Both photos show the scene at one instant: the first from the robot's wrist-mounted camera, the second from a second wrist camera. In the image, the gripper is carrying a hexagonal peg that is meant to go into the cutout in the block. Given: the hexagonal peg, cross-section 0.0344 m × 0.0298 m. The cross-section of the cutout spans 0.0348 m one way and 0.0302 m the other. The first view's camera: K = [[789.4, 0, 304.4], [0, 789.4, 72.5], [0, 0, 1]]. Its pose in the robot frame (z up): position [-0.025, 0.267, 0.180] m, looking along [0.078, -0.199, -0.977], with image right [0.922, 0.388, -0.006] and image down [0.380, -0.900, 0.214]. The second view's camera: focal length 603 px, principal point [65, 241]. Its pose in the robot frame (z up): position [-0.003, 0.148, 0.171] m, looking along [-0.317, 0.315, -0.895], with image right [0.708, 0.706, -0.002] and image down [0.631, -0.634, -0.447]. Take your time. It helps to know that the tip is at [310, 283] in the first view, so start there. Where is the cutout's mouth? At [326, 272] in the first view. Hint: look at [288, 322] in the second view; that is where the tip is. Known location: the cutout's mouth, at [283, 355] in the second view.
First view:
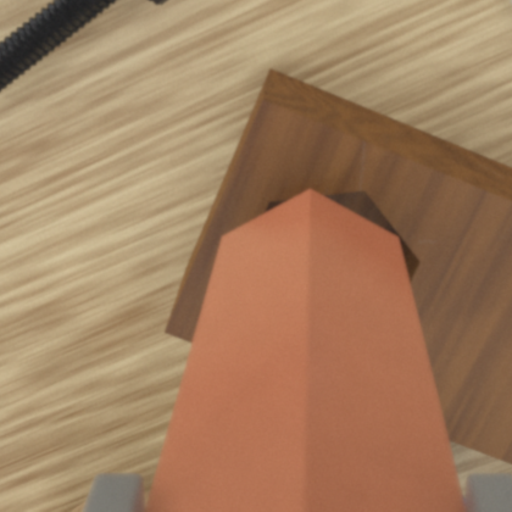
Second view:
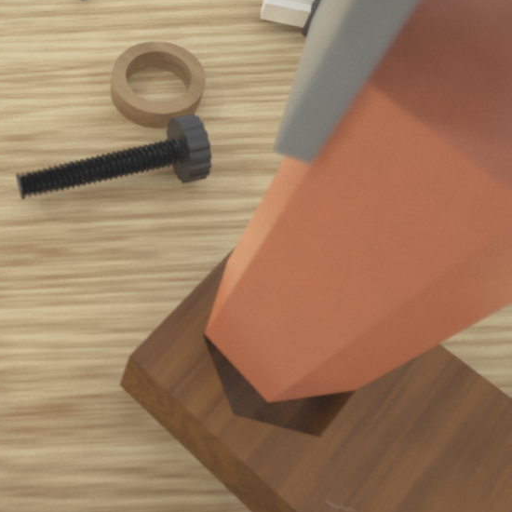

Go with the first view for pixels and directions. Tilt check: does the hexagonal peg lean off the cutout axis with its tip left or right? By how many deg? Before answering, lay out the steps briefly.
Tip at [310, 283]
30 mm back along its center line: [308, 389]
If it were straight, that would be at [310, 389]
The difference has a component of 1.7 px left
At about 7.45 px/mm, that's 1.7 / 7.45 = 0.2 mm
Its tail end leans asin(0.2 / 30) = 0° that way
Final answer: 0 degrees
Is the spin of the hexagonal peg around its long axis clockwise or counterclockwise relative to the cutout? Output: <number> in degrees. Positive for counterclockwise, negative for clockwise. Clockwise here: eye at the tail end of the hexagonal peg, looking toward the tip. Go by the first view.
23
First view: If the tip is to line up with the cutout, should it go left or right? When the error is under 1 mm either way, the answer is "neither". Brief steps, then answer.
Tip at [310, 283], cutout at [326, 272]
Gap along the axis ≈ 10.3 mm
Pushed straight in, it lands at [310, 257]
Its miss has a component of 16.2 px left
Scale that way ≈ 5.42 px/mm
Offset = 16.2 / 5.42 = 3.0 mm
Final answer: right
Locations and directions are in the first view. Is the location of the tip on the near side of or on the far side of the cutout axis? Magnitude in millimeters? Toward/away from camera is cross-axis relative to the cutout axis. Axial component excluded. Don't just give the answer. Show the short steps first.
The first view: tip at [310, 283], cutout at [326, 272]
The second view: tip at [288, 322], cutout at [283, 355]
Let g be the gap along the axis, d the offset away from the first view's camera, and s the offset to the right in the first view
s ≈ -3.0 mm
In the first view it looks 1.8 mm out along the axis: 0.45 g + 0.89 d + 0.02 s = 1.8
In the second view it looks 5.3 mm out along the axis: 0.42 g - 0.77 d + 0.48 s = 5.3
Solving: g = 10.3 mm, d = -3.1 mm
Final answer: near side, 3.1 mm
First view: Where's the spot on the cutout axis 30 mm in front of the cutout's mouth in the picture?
[331, 366]
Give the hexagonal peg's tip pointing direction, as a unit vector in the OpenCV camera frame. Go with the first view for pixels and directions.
[0.01, -0.21, 0.98]
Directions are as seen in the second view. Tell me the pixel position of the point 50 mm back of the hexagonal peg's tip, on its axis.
[414, 191]
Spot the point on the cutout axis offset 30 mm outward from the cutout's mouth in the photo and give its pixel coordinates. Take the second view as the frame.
[340, 306]
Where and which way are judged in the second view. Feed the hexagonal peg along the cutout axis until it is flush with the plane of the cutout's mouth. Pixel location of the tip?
[272, 337]
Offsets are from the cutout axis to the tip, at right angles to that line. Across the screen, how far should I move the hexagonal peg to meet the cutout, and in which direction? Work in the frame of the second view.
1.7 mm to the right
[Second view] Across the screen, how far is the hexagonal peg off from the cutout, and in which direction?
1.7 mm to the left
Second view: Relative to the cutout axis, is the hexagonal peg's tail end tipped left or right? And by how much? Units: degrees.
0 degrees
